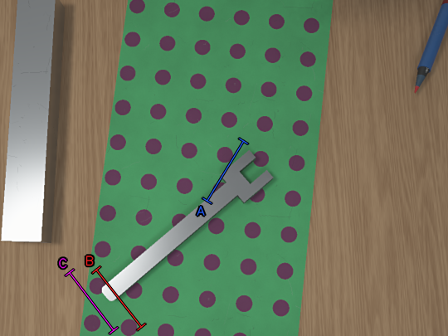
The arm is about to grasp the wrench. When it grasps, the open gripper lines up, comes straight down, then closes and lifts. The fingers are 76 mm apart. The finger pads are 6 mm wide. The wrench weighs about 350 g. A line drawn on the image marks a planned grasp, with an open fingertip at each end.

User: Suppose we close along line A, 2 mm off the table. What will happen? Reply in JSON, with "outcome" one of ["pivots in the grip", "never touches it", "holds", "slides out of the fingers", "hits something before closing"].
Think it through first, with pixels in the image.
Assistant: Open fingertips: [207, 200] and [243, 141]
Way in: a finger hits the wrench at [208, 201].
Answer: {"outcome": "hits something before closing"}
